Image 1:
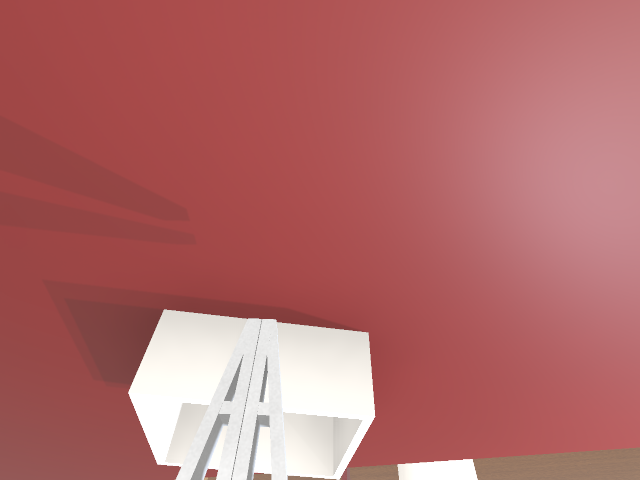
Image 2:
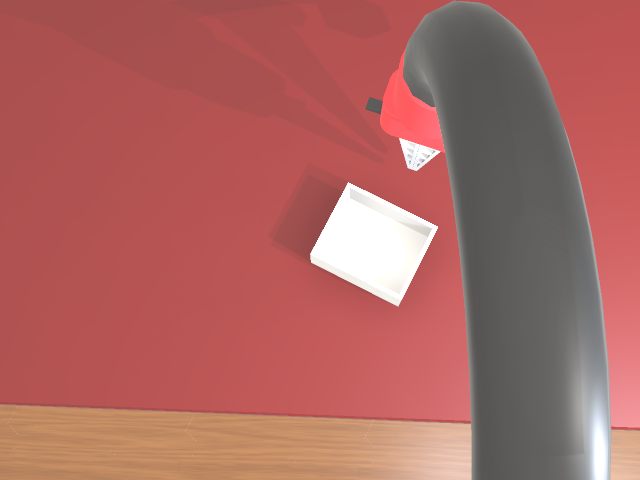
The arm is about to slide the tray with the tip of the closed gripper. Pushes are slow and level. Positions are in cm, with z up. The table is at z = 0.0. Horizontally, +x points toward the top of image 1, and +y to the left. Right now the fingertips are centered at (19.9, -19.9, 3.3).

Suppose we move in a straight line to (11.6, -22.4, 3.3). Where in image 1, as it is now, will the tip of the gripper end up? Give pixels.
(334, 432)

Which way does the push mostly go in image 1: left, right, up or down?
down

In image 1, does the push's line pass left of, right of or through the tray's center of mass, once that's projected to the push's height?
Right of it

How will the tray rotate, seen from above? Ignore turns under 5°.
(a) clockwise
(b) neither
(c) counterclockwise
a

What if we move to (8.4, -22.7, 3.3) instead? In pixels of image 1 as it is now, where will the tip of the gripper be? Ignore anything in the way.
(337, 457)

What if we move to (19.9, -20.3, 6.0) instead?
(265, 406)

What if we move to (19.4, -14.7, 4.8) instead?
(89, 370)

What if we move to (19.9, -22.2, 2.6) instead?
(336, 309)

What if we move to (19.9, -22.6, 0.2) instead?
(345, 259)

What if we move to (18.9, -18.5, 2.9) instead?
(229, 331)
